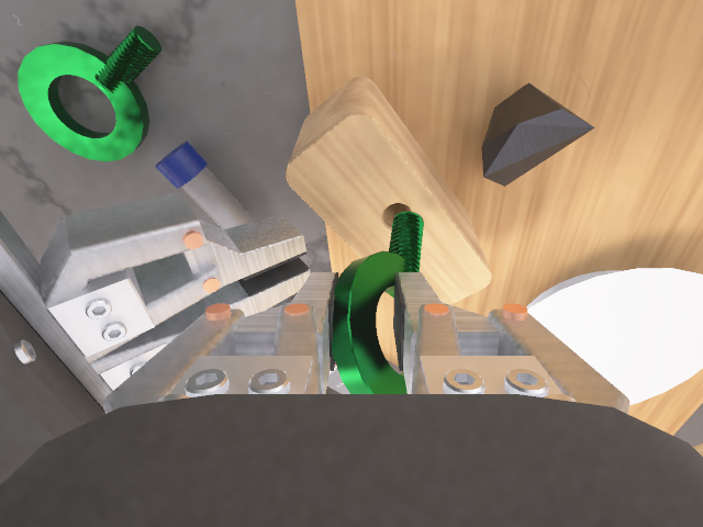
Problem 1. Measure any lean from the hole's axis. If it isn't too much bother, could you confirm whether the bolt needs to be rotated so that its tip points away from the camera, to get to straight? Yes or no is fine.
Yes

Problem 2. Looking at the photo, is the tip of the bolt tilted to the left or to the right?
To the right.

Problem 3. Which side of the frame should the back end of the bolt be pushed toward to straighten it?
Right

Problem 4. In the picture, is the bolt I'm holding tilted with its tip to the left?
No

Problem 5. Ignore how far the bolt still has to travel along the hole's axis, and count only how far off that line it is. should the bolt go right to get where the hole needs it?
no

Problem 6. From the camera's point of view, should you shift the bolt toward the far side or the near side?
The far side
